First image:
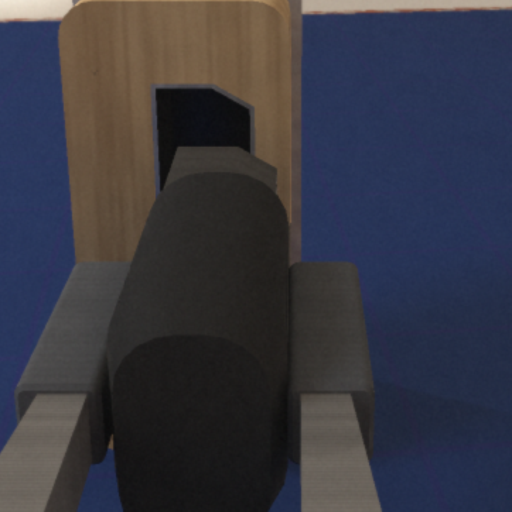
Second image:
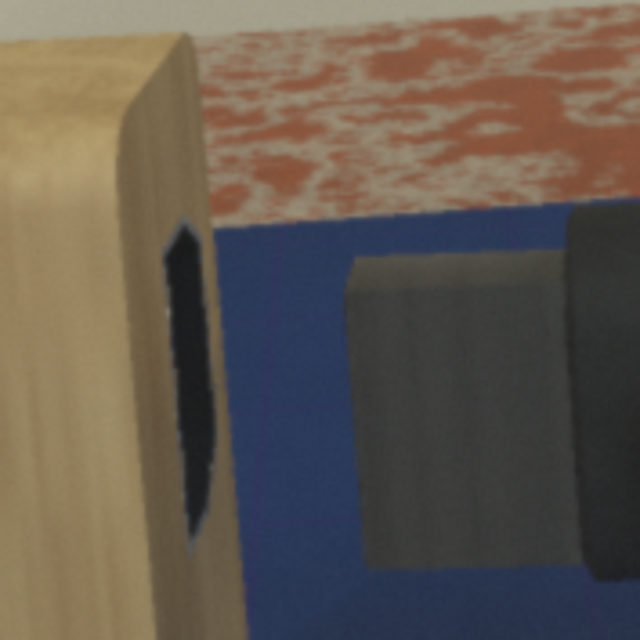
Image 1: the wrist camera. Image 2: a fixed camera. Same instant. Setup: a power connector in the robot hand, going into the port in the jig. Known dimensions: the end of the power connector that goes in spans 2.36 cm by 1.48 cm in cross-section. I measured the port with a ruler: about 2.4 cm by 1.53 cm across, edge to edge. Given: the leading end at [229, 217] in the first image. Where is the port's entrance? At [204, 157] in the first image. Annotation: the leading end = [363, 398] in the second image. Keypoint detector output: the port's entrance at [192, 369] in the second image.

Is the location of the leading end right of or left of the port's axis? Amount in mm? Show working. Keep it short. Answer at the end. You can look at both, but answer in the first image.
Leading end at [229, 217], port at [204, 157]
Gap along the axis ≈ 13.3 mm
Pushed straight in, it lands at [234, 183]
Its miss has a component of 34.6 px right
Scale that way ≈ 6.01 px/mm
Offset = 34.6 / 6.01 = 5.8 mm
So: right, 5.8 mm
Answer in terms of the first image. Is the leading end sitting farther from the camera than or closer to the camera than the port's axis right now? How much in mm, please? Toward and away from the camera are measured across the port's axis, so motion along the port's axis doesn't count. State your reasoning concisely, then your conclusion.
The first image: leading end at [229, 217], port at [204, 157]
The second image: leading end at [363, 398], port at [192, 369]
Let g be the gap along the axis, d the offset away from the first image's camera, and s the offset to the right in the first image
s ≈ 5.8 mm
In the first image it looks 8.1 mm out along the axis: 0.37 g + 0.93 d - 0.05 s = 8.1
In the second image it looks 14.2 mm out along the axis: 0.98 g + 0.02 d + 0.18 s = 14.2
Solving: g = 13.3 mm, d = 3.7 mm
So: farther, 3.7 mm
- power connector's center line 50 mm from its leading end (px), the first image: [195, 428]
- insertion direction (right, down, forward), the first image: [0.00, -0.29, 0.96]
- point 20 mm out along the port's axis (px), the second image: [433, 361]
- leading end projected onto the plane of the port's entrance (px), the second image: [207, 403]
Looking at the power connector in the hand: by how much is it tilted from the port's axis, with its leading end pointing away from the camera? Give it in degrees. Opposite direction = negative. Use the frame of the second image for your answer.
0
